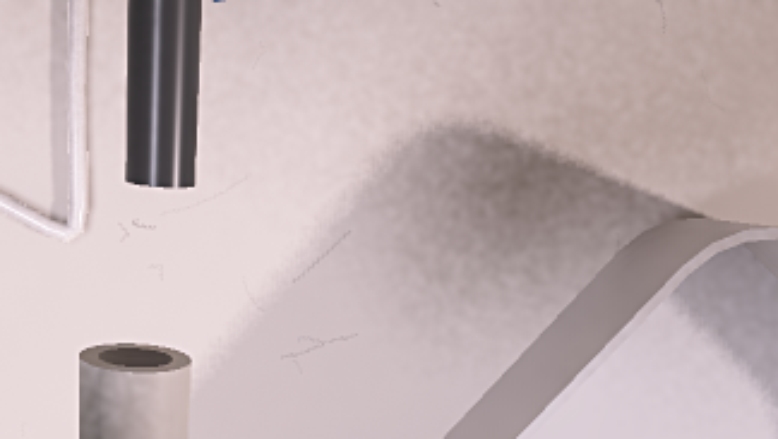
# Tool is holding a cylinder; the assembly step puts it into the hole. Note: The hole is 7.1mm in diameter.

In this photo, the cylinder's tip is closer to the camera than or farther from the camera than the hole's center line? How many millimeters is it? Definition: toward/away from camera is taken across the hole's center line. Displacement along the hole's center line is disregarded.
closer, 1 mm
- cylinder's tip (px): (160, 183)
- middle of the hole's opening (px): (135, 357)
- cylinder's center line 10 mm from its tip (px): (163, 61)
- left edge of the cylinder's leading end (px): (125, 180)
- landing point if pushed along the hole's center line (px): (154, 359)
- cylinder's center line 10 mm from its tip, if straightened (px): (163, 61)
